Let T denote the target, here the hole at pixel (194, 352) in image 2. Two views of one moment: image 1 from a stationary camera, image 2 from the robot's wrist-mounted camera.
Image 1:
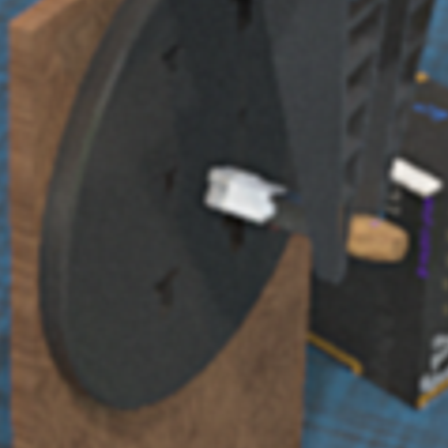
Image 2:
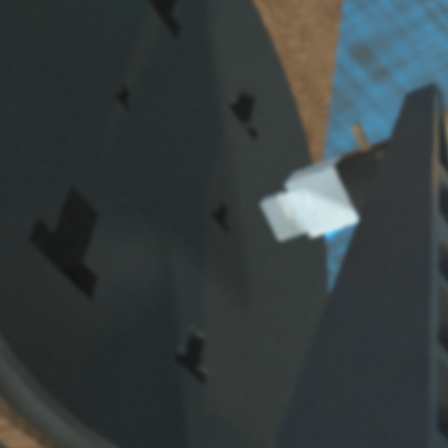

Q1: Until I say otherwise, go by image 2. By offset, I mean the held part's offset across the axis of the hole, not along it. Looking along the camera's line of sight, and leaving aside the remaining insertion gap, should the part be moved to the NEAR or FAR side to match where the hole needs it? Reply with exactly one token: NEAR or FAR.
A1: NEAR

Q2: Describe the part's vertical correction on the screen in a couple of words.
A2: Move it down

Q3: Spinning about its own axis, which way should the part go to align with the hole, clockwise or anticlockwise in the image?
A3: It should go anticlockwise.

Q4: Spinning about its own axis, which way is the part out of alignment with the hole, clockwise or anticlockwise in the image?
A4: It's out clockwise.

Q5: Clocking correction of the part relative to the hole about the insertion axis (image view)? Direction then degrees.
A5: CCW 26 deg
